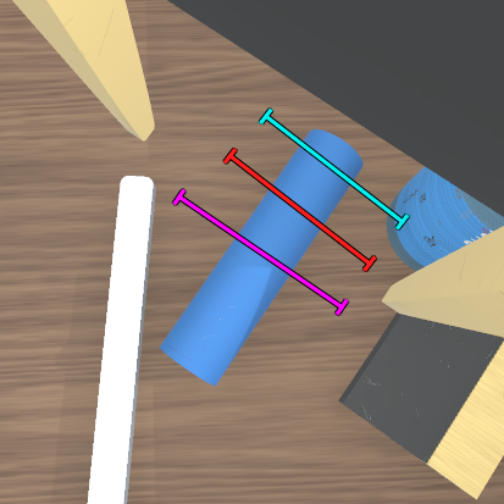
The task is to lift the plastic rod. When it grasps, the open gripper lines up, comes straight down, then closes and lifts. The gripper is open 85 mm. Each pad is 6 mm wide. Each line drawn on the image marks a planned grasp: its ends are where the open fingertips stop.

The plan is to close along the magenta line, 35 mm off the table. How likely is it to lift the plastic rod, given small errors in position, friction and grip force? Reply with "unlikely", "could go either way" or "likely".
unlikely
